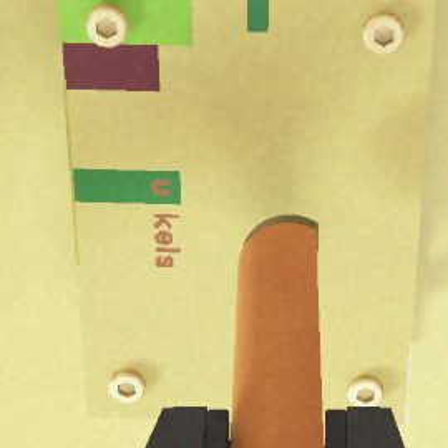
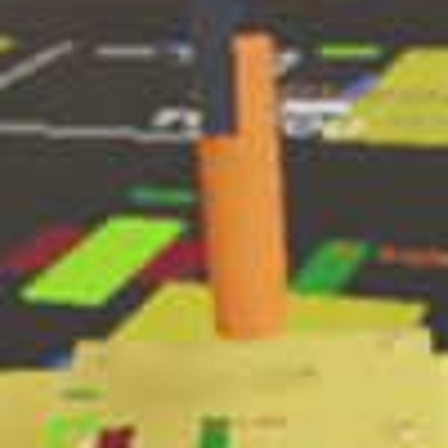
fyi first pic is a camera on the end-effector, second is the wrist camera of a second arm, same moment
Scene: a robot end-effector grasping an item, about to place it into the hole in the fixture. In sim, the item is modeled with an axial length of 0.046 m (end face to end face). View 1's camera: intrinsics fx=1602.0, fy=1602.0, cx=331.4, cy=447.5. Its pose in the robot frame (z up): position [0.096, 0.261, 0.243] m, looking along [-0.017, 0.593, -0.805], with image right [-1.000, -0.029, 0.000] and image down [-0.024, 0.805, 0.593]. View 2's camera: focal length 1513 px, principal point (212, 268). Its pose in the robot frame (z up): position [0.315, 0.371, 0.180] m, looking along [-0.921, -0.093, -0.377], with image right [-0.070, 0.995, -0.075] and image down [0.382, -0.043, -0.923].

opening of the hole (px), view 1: (290, 257)
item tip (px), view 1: (287, 266)
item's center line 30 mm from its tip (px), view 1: (288, 415)
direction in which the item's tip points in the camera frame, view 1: [-0.03, -0.60, 0.80]
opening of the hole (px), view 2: (278, 376)
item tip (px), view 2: (250, 327)
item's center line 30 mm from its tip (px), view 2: (238, 144)
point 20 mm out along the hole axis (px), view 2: (271, 260)
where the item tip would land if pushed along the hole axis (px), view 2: (254, 377)
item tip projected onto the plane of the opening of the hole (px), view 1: (289, 229)
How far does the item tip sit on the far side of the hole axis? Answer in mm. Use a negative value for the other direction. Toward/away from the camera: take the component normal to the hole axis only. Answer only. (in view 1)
-4
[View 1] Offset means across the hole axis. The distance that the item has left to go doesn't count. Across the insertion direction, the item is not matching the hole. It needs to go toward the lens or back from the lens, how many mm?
Back from the lens, 4 mm.
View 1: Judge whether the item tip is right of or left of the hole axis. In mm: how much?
0 mm
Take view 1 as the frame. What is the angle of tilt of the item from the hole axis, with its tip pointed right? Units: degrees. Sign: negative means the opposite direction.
-1
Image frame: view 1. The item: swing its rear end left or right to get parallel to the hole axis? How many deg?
left, 1°
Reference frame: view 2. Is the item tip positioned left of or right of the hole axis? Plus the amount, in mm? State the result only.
left, 4 mm
